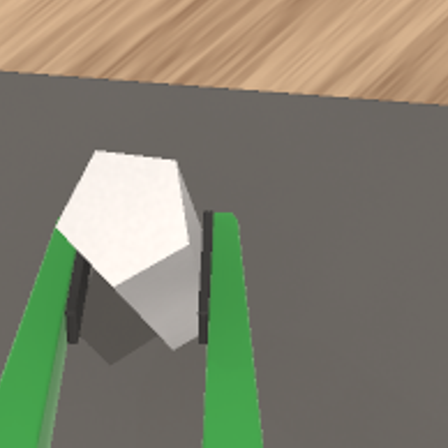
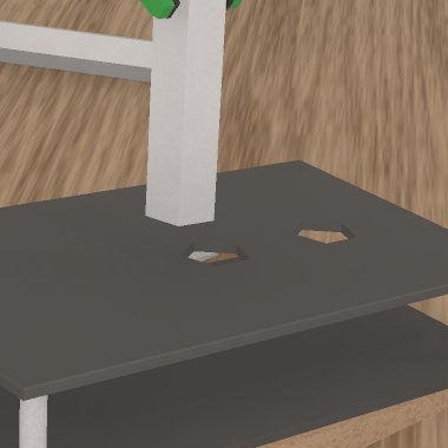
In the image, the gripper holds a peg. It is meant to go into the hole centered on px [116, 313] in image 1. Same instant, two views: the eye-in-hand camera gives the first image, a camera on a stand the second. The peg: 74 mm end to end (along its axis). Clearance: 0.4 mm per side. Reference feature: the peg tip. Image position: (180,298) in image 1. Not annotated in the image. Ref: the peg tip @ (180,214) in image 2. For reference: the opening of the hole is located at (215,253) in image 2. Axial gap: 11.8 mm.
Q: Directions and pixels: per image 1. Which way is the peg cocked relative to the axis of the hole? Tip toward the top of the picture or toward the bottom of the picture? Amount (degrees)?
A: 0 deg
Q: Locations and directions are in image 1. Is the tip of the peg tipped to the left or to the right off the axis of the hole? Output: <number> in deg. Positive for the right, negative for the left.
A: 0
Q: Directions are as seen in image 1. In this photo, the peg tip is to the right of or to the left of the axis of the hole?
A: Right
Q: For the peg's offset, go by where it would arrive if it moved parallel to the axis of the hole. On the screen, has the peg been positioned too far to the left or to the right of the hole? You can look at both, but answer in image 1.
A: It has been positioned too far to the right.
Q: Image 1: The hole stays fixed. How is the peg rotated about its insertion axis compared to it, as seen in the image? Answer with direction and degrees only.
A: clockwise 2 degrees
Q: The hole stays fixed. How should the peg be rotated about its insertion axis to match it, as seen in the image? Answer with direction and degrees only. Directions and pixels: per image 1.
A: counterclockwise 2 degrees
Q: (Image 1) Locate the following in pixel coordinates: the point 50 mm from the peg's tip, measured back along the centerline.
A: (148,248)
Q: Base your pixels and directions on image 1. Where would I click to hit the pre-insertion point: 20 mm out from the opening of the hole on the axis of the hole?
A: (100,297)
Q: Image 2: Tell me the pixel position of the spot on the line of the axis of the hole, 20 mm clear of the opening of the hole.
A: (220,170)
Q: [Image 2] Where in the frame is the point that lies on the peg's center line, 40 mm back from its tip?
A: (188,36)
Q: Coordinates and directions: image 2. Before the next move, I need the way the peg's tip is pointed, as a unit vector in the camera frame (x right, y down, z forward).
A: [-0.13, 0.92, 0.37]
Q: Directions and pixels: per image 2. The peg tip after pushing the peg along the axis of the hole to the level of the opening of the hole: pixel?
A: (177,264)
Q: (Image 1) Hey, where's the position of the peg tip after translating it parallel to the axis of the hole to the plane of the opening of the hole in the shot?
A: (186,308)
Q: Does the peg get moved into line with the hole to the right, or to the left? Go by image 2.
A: right
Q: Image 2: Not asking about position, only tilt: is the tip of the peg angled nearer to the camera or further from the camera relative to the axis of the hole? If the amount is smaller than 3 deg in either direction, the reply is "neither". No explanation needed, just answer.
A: neither
